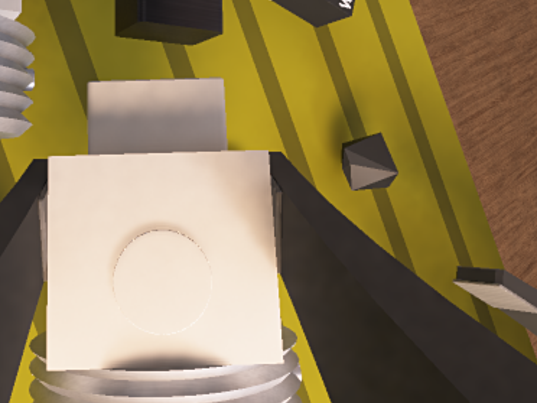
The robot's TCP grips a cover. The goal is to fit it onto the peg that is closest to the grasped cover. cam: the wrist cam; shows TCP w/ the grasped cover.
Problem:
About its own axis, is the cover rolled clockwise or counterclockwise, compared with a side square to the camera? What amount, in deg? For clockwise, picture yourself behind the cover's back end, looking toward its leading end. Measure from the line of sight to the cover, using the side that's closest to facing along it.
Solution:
clockwise, 0.7°
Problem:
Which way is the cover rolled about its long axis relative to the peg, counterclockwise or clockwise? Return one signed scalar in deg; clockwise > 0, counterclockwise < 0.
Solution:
-27.4
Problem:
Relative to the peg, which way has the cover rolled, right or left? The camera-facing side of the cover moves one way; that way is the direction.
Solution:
left
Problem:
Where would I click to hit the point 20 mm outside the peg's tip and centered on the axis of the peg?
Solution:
(169, 123)
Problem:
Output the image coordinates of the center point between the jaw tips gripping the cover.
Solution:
(158, 186)
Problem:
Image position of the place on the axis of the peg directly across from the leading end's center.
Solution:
(169, 83)
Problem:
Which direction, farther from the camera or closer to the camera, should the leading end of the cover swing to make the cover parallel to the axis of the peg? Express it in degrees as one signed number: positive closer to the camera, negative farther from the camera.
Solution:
+0.5
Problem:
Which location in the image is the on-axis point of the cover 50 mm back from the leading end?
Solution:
(162, 317)
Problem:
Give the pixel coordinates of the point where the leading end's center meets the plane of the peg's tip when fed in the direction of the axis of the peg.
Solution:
(154, 40)
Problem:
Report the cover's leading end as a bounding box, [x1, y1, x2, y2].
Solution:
[86, 76, 224, 96]
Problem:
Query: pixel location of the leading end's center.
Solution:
(155, 87)
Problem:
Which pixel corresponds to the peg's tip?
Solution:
(168, 34)
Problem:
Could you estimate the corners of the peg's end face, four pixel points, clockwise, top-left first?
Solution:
(112, 36), (139, 20), (226, 32), (192, 45)
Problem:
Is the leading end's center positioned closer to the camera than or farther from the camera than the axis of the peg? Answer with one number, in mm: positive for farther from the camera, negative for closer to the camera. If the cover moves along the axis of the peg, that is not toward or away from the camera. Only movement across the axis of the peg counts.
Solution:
+5.6
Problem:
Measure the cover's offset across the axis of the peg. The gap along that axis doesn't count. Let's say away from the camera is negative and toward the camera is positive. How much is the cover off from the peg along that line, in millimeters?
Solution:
-5.6 mm
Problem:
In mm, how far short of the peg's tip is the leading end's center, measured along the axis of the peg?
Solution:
11.2 mm
